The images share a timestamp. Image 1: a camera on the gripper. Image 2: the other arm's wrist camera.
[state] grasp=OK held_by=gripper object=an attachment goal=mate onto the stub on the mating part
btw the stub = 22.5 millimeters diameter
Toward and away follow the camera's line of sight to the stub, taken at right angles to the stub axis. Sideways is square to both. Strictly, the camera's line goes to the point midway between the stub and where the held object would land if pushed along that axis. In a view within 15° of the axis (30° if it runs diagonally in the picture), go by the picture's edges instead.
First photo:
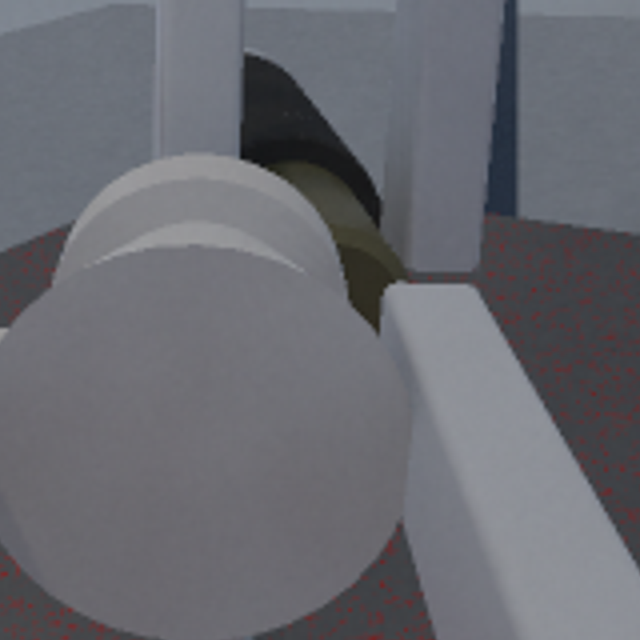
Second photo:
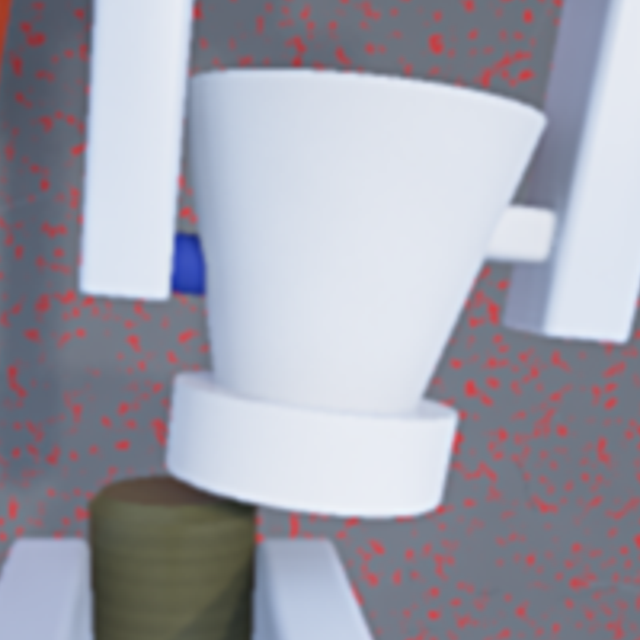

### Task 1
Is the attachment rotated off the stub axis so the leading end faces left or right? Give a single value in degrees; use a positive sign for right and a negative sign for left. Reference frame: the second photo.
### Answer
-6

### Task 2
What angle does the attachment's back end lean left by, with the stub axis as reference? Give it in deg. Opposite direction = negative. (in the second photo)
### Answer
-6

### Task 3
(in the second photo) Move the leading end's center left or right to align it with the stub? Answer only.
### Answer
left

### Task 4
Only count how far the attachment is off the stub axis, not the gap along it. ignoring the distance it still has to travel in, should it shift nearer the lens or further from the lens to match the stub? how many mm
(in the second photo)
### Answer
further from the lens, 3 mm

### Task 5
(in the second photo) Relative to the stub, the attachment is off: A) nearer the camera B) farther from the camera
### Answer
A

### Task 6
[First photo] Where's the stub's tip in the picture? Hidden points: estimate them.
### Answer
(327, 315)

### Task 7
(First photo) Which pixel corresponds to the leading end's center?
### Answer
(200, 292)

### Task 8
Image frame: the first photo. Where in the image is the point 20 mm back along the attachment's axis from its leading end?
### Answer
(196, 358)

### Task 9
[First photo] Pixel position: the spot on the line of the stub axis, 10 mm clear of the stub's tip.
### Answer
(342, 346)

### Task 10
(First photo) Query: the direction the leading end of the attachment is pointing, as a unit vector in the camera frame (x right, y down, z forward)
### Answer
[0.04, -0.39, 0.92]

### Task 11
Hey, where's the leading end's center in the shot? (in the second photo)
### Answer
(301, 480)

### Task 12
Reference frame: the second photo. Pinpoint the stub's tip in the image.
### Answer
(172, 489)

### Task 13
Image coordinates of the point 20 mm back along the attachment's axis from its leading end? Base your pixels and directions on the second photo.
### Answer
(326, 316)

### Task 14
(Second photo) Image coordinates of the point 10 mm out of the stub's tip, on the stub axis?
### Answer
(172, 412)

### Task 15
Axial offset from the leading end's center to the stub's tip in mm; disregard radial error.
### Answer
2 mm

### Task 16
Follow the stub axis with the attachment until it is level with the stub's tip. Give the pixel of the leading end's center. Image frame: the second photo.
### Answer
(300, 496)

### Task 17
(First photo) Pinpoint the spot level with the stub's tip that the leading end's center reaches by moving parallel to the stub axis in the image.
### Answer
(198, 286)

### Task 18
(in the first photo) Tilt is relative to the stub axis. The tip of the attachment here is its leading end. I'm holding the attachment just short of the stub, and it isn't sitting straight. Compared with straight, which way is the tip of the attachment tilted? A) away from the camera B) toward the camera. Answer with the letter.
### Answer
A
